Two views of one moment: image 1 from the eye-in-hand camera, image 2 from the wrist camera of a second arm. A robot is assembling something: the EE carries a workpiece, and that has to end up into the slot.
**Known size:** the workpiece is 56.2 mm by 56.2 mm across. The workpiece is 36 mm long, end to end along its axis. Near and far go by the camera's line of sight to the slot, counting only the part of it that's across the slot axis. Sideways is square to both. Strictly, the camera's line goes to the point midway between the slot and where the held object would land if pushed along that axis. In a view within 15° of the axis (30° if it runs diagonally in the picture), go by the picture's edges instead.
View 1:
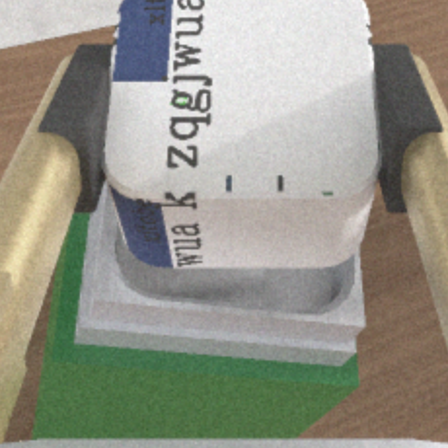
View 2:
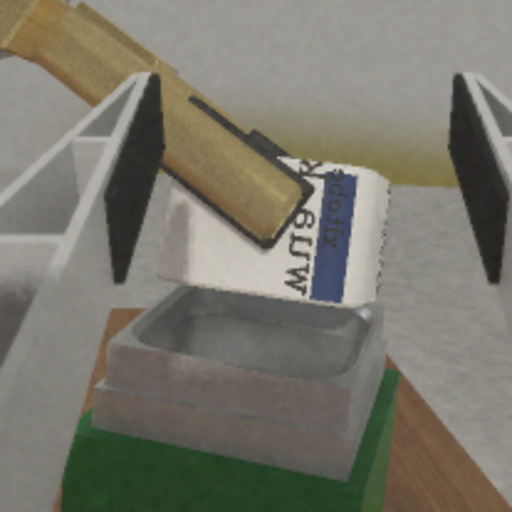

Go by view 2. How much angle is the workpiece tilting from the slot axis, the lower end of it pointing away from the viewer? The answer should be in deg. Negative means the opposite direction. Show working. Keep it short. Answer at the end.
If it were straight, the workpiece would be seen about 71° from end-on
It's seen about 86° from end-on
Its top leans 86 - 71 = 15° away from the viewer, so its lower end points toward the viewer
Final answer: -15

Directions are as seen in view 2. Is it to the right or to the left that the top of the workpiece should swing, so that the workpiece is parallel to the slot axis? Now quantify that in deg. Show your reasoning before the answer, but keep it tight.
Lower end at (273, 289)
30 mm back along its center line: (286, 184)
If it were straight, that would be at (283, 186)
The difference has a component of 3.3 px to the right
At about 3.52 px/mm, that's 3.3 / 3.52 = 0.9 mm
Its top leans asin(0.9 / 30) = 2° that way, so its lower end points to the left
Final answer: 2° left

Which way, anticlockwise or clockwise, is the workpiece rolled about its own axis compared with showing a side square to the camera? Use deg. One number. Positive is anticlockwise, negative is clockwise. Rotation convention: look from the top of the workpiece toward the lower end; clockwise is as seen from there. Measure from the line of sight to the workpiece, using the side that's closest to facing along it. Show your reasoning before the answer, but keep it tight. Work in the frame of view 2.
Across its lower end, its midline runs from (182, 276) to (367, 303)
Square to the camera, that would run from (178, 277) to (367, 302)
So it's rolled about 12° clockwise
Final answer: -12

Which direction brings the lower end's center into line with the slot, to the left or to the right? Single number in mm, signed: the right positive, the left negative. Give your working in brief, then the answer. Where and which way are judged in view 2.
Lower end at (273, 289), slot at (259, 322)
Gap along the axis ≈ 9.9 mm
Pushed straight in, it lands at (269, 323)
Its miss has a component of 10.3 px to the right
Scale that way ≈ 3.49 px/mm
Offset = 10.3 / 3.49 = 3.0 mm
Final answer: -3.0
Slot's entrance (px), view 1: (235, 191)
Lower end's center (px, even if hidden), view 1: (243, 161)
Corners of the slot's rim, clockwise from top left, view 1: (132, 82), (336, 114), (350, 311), (111, 286)
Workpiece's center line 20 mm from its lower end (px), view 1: (242, 117)
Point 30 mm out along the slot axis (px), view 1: (268, 127)
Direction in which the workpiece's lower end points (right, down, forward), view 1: [0.00, 0.56, 0.83]
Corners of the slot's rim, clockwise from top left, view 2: (125, 339), (197, 276), (372, 307), (339, 380)
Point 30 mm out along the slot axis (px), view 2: (269, 220)
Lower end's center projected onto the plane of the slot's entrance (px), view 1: (233, 181)
